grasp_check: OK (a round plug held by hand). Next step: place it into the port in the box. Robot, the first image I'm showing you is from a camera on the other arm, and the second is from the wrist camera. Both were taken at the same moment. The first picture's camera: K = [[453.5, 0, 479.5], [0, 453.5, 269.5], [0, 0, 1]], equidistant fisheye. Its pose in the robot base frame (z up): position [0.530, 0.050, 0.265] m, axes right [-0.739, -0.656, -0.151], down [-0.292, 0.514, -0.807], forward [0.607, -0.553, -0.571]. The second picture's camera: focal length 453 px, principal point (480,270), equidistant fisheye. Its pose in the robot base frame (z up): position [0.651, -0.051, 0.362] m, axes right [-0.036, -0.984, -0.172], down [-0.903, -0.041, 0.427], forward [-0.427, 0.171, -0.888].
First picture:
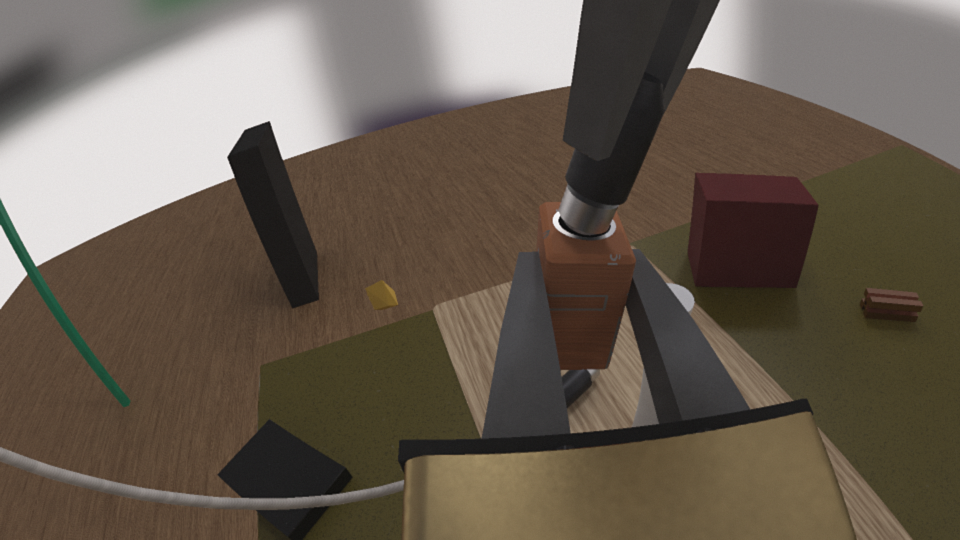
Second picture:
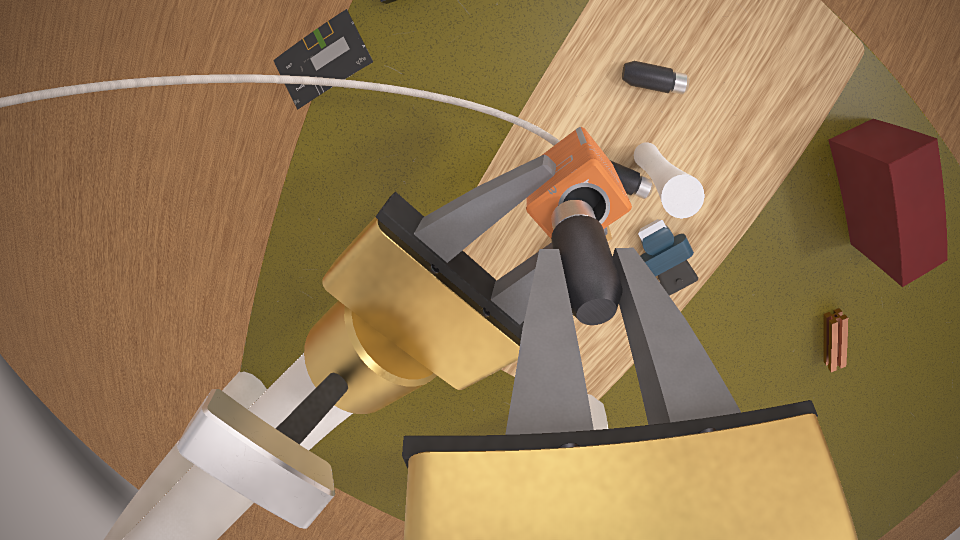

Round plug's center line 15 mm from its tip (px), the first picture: (597,183)
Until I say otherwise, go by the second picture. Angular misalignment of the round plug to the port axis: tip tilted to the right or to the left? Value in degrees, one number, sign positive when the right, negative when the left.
-3
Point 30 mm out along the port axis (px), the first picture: (594,136)
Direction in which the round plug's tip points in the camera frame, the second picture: [-0.01, -0.70, 0.72]
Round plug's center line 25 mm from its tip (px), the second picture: (583,256)
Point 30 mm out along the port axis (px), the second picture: (592,244)
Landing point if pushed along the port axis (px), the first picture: (580,230)
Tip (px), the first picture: (581,223)
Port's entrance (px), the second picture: (584,207)
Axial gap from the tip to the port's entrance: 2.7 mm
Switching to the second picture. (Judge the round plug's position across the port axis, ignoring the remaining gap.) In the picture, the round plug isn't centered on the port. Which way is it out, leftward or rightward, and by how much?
Leftward, 5.4 mm
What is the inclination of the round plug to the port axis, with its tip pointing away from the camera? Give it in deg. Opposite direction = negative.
-13
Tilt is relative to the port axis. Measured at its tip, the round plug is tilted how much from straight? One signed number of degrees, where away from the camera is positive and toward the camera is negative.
-13°
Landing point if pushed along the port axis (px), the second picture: (571,210)
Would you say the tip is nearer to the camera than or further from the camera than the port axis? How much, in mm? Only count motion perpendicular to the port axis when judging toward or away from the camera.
0.3 mm further
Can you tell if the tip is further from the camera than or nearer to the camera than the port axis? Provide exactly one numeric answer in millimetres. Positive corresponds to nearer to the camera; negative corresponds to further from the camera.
-0.3
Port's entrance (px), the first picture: (584,222)
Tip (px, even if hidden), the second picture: (571,213)
